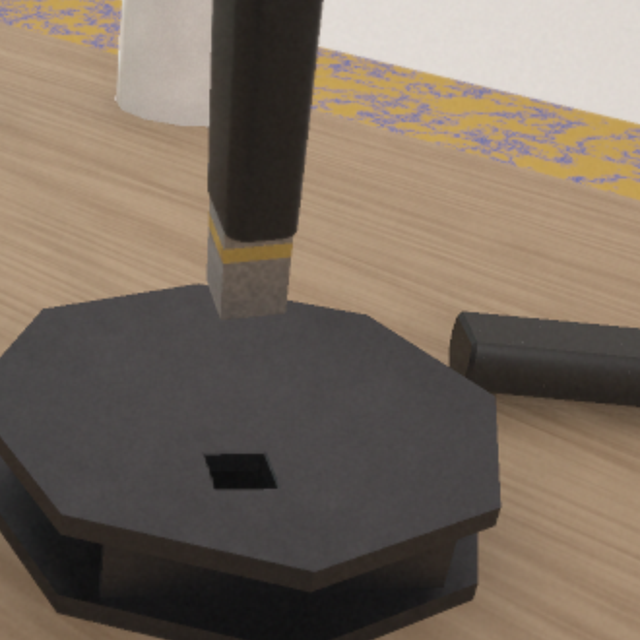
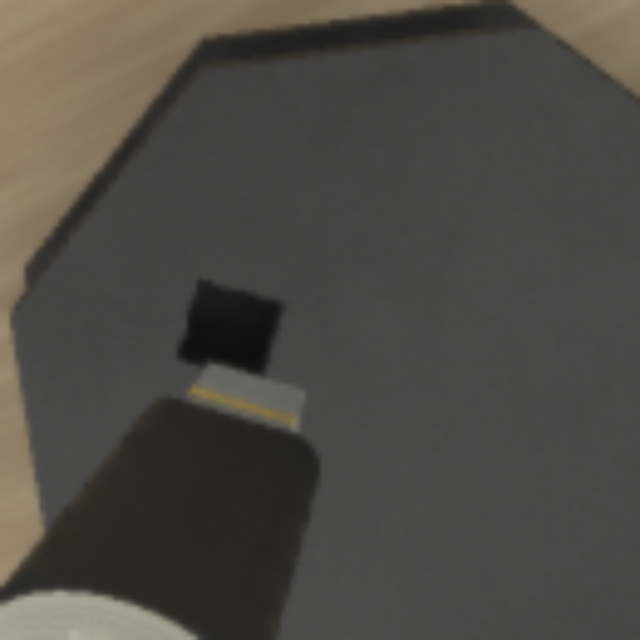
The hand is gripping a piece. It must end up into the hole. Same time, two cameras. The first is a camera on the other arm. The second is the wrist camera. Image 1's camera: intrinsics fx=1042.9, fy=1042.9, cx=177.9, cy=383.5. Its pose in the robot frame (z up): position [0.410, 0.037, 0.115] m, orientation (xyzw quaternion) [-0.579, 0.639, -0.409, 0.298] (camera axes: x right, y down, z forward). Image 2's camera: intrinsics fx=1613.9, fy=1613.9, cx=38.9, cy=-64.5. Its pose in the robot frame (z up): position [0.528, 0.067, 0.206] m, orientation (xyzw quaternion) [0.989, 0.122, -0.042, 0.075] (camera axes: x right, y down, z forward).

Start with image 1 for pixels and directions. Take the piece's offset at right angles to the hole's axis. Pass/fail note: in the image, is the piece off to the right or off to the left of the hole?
Off to the left
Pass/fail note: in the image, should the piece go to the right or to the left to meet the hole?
To the right
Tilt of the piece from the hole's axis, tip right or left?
right
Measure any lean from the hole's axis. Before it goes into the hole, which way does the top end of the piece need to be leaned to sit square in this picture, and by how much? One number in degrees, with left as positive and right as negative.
-3°
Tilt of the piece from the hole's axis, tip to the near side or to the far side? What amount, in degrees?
far side, 13 degrees
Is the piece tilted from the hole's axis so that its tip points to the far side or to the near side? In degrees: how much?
far side, 13 degrees
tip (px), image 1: (245, 298)
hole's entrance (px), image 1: (240, 469)
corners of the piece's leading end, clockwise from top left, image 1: (208, 283), (267, 277), (283, 313), (221, 320)
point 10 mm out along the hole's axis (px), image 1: (248, 418)
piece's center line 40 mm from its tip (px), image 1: (262, 41)
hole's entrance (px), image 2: (230, 333)
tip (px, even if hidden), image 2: (247, 423)
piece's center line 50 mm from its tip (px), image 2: (149, 614)
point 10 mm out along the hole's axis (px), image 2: (231, 366)
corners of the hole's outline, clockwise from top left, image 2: (199, 281), (284, 304), (261, 384), (177, 361)
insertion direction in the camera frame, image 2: [0.10, -0.14, 0.99]
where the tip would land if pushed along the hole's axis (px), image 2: (241, 310)
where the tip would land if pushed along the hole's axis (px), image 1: (221, 468)
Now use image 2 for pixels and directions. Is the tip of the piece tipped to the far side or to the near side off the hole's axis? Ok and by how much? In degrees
far side, 10 degrees
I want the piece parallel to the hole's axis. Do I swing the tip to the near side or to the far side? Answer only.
near side
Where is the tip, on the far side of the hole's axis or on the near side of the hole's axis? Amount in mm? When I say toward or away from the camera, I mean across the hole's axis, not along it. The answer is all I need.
near side, 2.8 mm
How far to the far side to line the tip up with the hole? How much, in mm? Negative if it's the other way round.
2.8
